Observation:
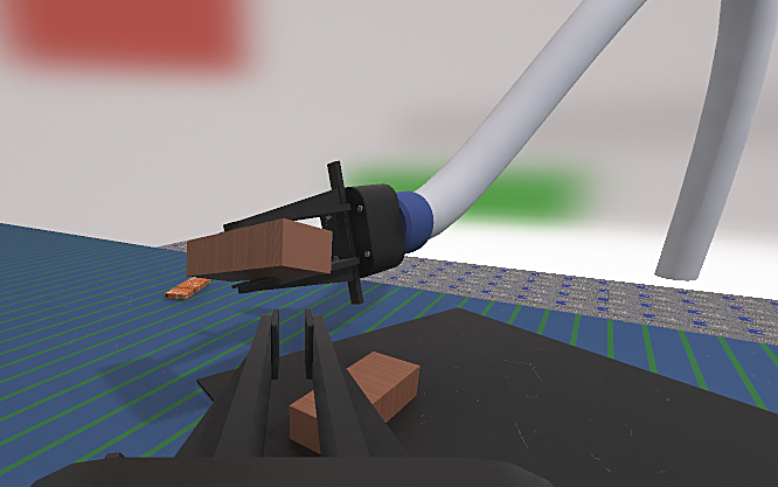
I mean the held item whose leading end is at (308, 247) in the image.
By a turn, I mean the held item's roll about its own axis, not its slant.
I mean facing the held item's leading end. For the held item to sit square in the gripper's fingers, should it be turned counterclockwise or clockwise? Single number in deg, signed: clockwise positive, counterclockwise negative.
-17
